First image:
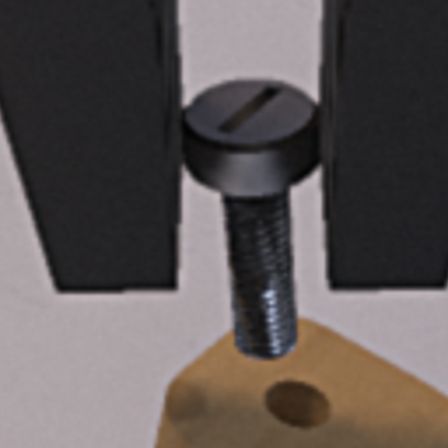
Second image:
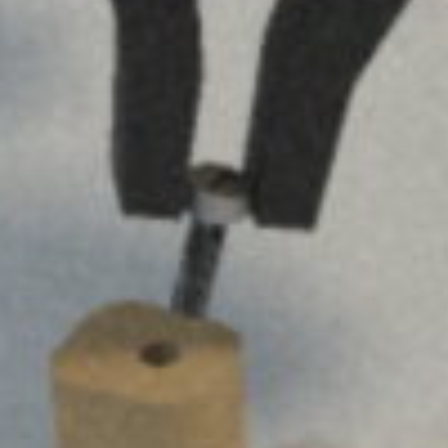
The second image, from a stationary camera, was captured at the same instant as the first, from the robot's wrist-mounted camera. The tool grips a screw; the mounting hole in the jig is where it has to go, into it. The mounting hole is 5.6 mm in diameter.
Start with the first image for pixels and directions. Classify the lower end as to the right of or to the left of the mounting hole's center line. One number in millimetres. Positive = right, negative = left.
-3.7
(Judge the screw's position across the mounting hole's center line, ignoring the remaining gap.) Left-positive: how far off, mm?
3.7 mm
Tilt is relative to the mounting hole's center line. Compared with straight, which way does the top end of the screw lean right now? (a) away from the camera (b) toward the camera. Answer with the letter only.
b
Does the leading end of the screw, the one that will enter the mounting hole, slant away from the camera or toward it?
away
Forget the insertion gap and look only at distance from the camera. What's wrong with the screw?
Too close to the camera.
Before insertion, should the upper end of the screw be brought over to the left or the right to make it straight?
right
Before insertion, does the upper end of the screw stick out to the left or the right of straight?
left
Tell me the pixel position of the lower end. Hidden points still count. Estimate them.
(266, 341)
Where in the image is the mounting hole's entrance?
(297, 403)
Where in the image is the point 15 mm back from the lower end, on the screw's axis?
(254, 176)
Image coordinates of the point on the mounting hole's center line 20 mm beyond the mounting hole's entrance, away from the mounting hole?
(358, 200)
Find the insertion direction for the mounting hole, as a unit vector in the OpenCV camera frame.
[-0.23, 0.74, 0.63]
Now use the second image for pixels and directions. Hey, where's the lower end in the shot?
(187, 310)
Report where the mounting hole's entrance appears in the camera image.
(160, 354)
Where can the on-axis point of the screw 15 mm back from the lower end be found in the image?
(211, 214)
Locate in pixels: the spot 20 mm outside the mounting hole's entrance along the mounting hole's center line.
(152, 226)
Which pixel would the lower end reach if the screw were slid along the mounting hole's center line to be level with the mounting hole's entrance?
(189, 350)
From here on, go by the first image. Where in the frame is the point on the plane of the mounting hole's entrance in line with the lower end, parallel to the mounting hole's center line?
(250, 400)
